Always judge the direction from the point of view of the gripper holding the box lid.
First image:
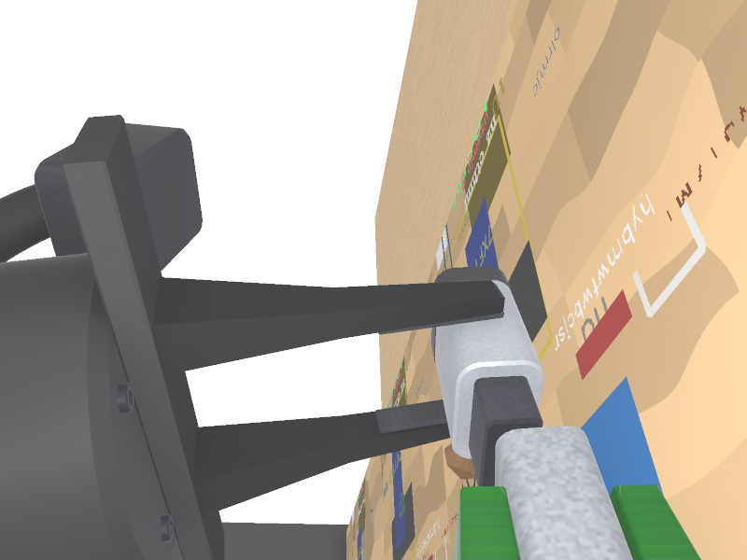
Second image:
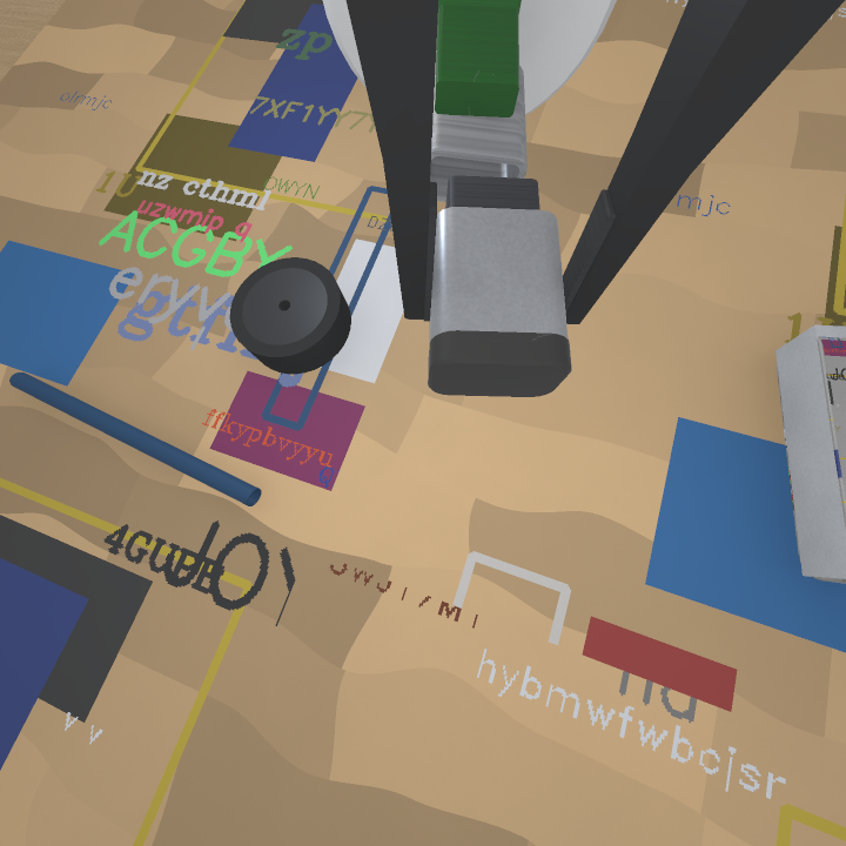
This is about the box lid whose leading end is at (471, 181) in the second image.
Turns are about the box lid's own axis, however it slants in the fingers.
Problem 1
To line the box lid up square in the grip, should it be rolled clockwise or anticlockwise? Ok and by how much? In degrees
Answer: 4.6° clockwise
